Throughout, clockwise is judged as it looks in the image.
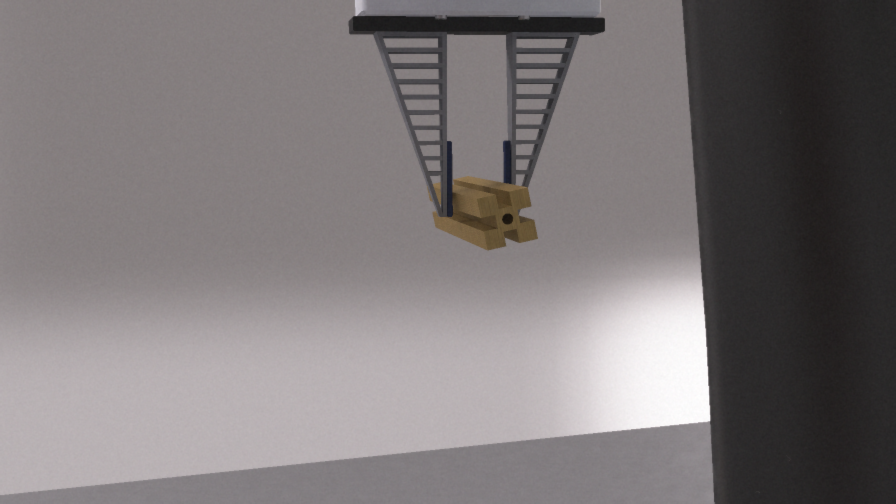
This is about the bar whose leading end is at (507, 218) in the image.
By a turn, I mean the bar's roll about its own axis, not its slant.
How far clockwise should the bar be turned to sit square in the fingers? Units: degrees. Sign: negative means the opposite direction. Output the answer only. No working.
+12
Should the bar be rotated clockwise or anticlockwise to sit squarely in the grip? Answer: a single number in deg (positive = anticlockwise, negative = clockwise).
-12
